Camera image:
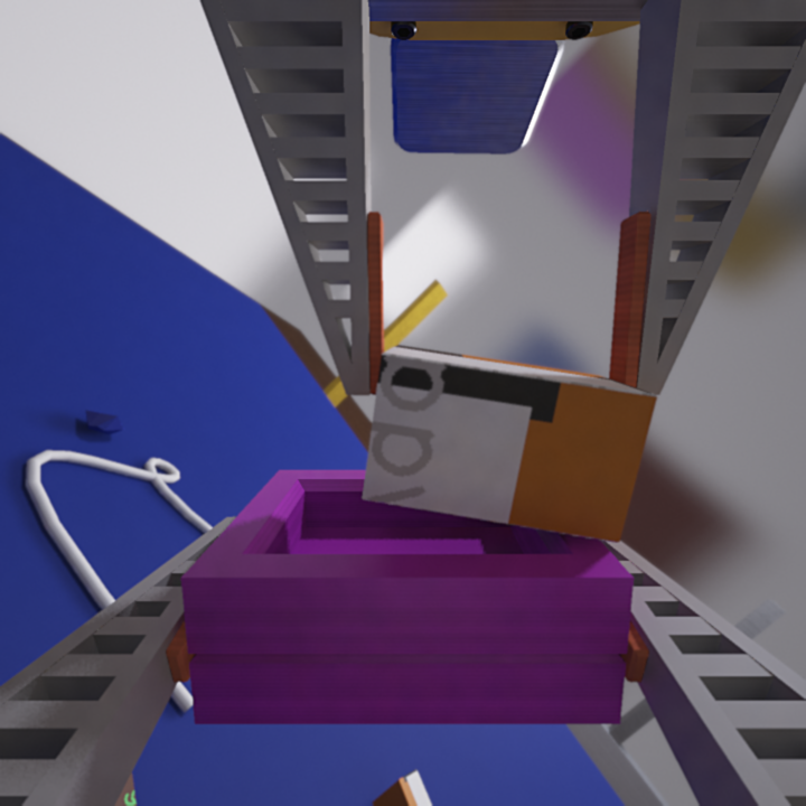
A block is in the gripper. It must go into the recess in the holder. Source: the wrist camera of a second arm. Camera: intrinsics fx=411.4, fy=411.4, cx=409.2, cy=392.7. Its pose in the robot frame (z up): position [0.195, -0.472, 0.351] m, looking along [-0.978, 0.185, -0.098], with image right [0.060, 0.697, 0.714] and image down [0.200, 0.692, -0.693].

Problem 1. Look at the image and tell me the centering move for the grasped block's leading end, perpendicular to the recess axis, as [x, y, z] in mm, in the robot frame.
[-1.1, -9.3, -9.5]

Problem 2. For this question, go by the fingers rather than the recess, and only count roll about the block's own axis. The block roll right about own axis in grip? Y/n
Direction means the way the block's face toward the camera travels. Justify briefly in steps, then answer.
Across its leading end, its midline runs from x=372, y=474 to x=592, y=511
Square in the fingers, that would run from x=371, y=477 to x=589, y=508
So it's rolled about 4° left
Answer: No

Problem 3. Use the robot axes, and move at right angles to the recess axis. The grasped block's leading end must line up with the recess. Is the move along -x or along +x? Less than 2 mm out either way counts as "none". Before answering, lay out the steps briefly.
Move right ≈ -13.3 mm, along [0.15, 0.69, 0.71]
Move farther from the camera ≈ -0.9 mm, along [-0.99, 0.14, 0.08]
x: -13.3 × 0.15 + -0.9 × -0.99 = -1.1 mm
Answer: none

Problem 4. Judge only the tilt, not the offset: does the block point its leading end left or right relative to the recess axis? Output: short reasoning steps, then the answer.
Leading end at x=481, y=493
20 mm back along its center line: x=502, y=385
If it were straight, that would be at x=484, y=383
The difference has a component of 17.3 px right
At about 5.87 px/mm, that's 17.3 / 5.87 = 2.9 mm
Its back end leans asin(2.9 / 20) = 8° that way, so its leading end points left
Answer: Left

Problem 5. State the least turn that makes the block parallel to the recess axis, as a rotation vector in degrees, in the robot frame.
[8, -2, -1]

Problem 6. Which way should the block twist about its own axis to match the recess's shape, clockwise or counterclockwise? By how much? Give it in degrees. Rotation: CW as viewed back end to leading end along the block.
Counterclockwise, 4°

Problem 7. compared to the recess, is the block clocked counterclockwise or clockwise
clockwise
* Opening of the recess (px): x=408, y=509
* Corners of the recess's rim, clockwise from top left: x=304, y=482, x=512, y=482, x=555, y=547, x=260, y=547
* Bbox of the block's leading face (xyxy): [361, 455, 619, 544]
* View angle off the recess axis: 65°
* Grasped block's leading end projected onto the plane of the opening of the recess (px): x=481, y=509
